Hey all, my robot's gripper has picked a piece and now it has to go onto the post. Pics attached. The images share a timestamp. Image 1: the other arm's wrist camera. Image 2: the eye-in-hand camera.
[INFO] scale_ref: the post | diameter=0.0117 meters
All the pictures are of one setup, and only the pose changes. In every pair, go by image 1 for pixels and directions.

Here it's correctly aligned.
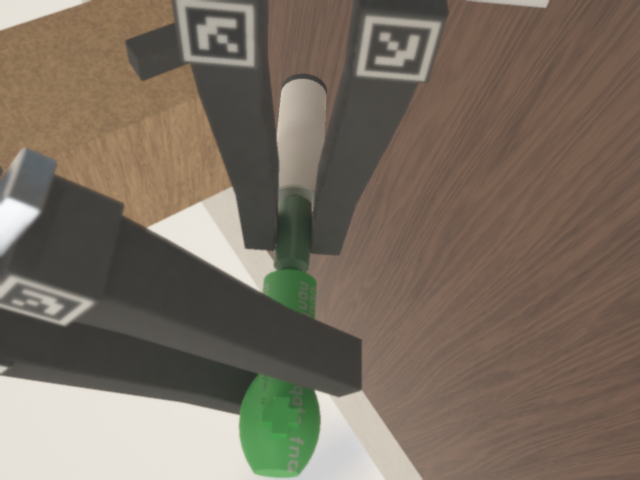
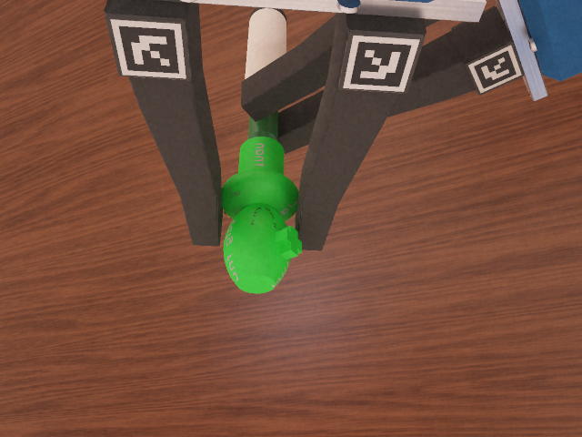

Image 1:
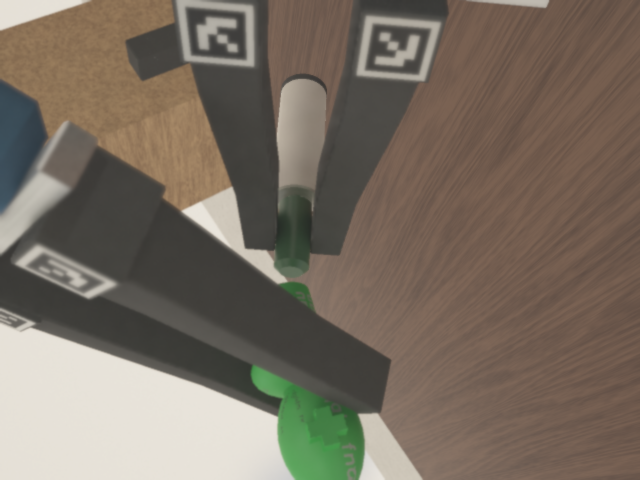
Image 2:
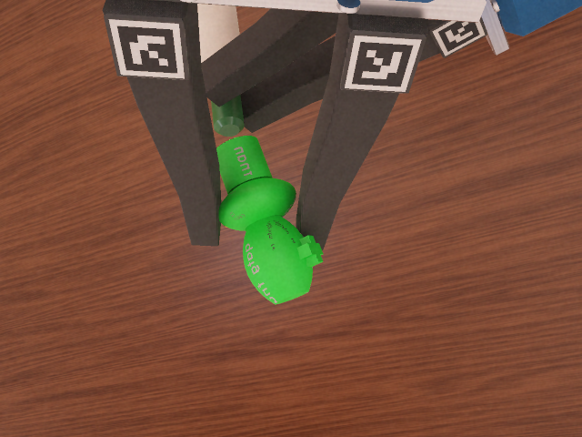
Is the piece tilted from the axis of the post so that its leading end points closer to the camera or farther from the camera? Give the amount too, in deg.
farther, 4.4 degrees
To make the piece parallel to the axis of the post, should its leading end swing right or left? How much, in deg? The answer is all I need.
right, 17.5 degrees
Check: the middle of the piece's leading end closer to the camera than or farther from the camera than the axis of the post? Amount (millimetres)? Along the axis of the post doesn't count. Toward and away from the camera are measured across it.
closer, 3 mm
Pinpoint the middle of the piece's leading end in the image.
(282,296)
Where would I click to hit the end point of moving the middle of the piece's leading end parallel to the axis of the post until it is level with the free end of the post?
(284,267)
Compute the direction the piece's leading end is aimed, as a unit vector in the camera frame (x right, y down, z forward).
[-0.27, -0.80, 0.54]
